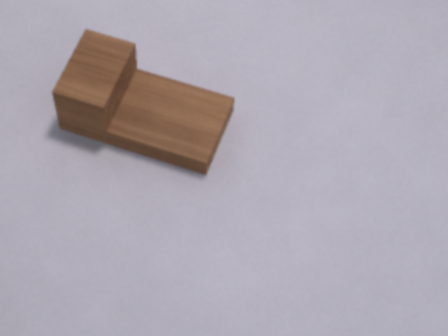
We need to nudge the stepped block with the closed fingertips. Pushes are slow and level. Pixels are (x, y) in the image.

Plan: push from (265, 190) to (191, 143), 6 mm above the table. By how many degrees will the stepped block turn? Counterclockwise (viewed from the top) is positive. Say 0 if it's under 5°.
0
